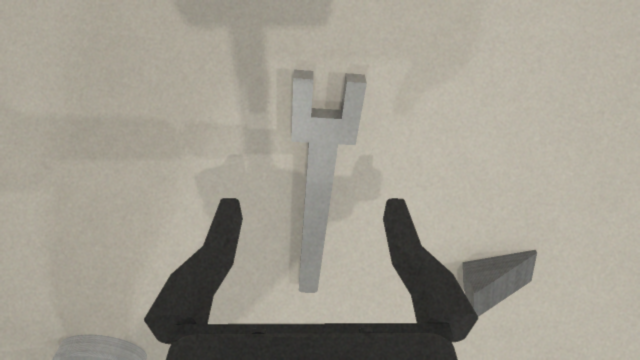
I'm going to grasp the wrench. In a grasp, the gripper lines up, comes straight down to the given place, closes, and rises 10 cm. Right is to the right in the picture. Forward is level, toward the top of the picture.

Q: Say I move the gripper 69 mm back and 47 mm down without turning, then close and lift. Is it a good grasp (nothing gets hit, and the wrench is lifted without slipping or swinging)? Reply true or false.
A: true

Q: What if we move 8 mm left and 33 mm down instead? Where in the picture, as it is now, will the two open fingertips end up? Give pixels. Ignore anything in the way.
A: [236, 165] and [361, 165]

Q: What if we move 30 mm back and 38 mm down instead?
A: [258, 198] and [368, 198]

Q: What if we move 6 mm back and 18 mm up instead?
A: [236, 249] and [388, 249]

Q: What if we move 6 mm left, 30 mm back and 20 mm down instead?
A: [244, 220] and [362, 220]

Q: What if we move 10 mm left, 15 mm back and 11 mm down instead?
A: [229, 215] and [358, 215]

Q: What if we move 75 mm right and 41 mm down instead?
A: [387, 155] and [506, 155]

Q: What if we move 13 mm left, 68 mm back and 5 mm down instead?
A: [237, 281] and [347, 281]

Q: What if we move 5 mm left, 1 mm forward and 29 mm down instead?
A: [240, 168] and [367, 169]
